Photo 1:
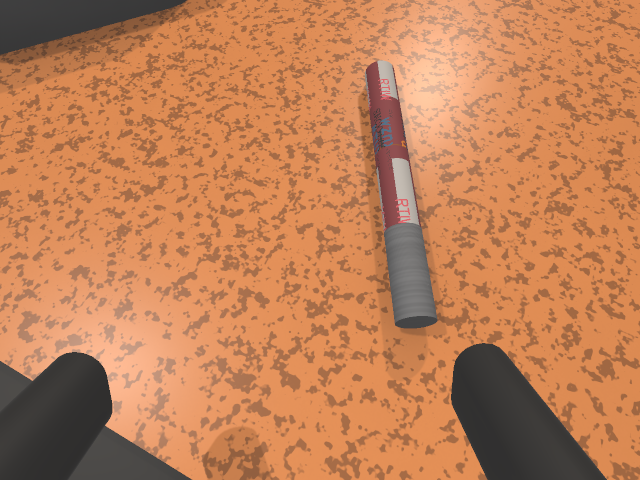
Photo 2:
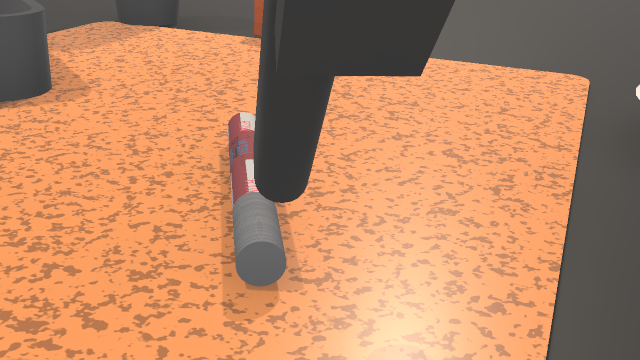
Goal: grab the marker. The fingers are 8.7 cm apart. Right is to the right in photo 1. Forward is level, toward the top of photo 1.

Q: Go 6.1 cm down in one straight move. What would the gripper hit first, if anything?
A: The table
